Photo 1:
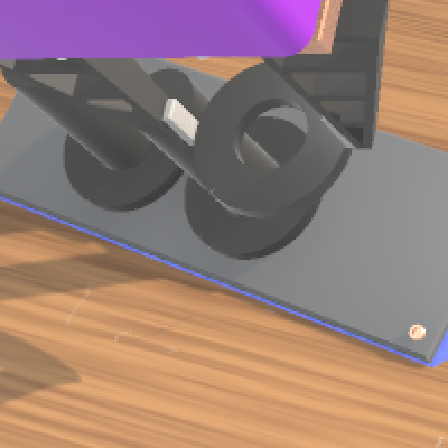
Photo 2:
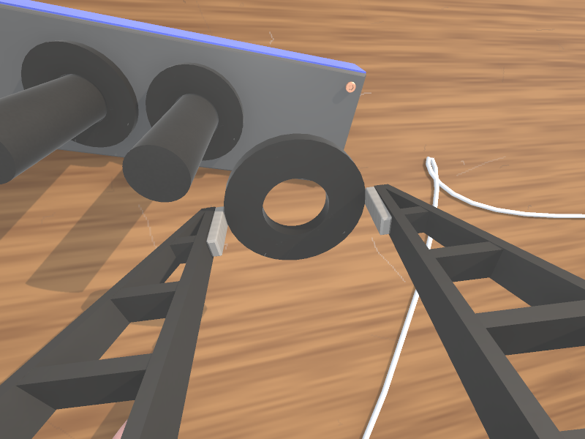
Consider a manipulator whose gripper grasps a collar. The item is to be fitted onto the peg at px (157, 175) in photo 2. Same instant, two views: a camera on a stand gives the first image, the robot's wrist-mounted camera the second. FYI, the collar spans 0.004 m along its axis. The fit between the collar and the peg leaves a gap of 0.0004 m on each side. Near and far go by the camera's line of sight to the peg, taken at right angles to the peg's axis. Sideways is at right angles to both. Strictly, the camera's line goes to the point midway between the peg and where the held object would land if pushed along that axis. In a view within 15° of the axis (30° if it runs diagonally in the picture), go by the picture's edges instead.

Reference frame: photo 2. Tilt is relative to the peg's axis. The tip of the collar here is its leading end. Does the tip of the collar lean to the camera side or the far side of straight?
It leans to the far side, by 3°.

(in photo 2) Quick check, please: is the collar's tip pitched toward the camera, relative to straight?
No

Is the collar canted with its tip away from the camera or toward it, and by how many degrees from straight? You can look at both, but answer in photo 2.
Tip away from the camera, 3°

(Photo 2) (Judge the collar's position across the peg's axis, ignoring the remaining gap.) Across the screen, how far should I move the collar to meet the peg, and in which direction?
37.4 mm to the left

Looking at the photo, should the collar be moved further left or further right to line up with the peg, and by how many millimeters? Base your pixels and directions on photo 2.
Further left, 37.4 mm

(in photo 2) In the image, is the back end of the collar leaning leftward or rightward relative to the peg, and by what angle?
Rightward, 2°
